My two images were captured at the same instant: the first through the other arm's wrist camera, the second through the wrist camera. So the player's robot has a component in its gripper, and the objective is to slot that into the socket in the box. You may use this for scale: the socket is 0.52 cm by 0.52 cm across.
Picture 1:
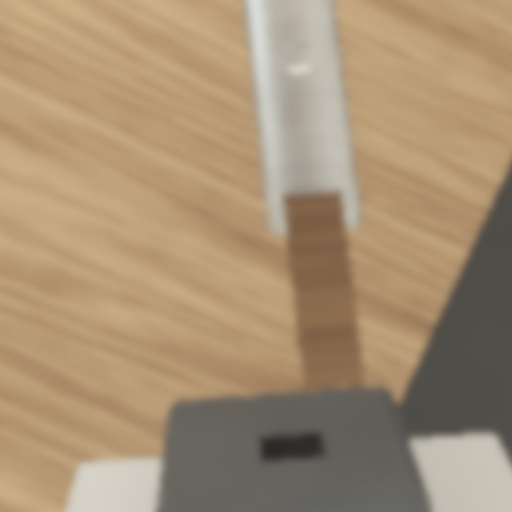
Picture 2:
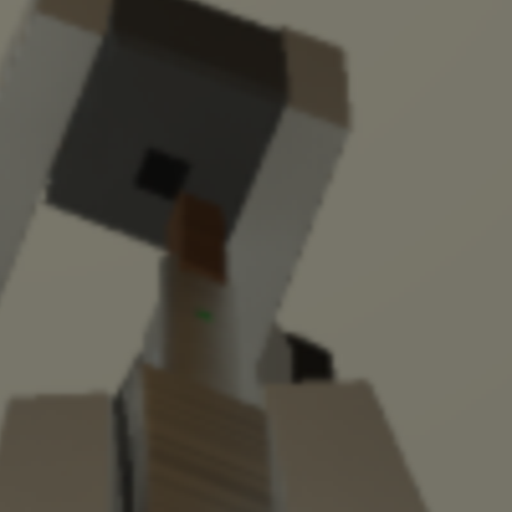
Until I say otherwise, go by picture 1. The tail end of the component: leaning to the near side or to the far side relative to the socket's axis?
far side
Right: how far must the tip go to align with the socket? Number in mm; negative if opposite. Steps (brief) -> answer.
Tip at (333, 379), socket at (291, 446)
Gap along the axis ≈ 5.1 mm
Pushed straight in, it lands at (340, 445)
Its miss has a component of 49.1 px right
Scale that way ≈ 12.31 px/mm
Offset = 49.1 / 12.31 = 4.0 mm
=> -4.0
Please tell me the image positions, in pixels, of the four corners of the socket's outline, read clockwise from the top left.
(259, 436), (321, 432), (325, 457), (260, 461)
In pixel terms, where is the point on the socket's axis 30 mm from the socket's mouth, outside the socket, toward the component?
(249, 73)
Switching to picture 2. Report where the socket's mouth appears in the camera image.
(162, 174)
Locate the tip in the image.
(194, 217)
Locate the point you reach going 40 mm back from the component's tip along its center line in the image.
(202, 456)
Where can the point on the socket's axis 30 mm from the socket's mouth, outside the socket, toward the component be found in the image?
(153, 345)
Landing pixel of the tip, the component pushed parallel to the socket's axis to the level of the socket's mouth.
(194, 192)
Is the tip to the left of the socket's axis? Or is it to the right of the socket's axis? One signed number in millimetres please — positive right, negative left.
3.6
